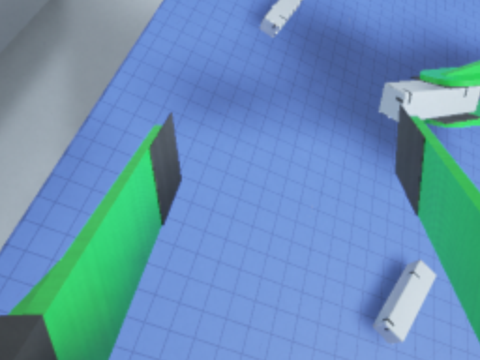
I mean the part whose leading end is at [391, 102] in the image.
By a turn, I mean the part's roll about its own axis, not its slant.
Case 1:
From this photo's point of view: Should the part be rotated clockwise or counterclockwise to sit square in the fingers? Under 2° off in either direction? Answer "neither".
Counterclockwise
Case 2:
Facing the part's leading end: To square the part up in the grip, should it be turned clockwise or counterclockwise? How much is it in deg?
Counterclockwise, 8°
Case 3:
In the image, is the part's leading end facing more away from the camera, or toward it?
Toward
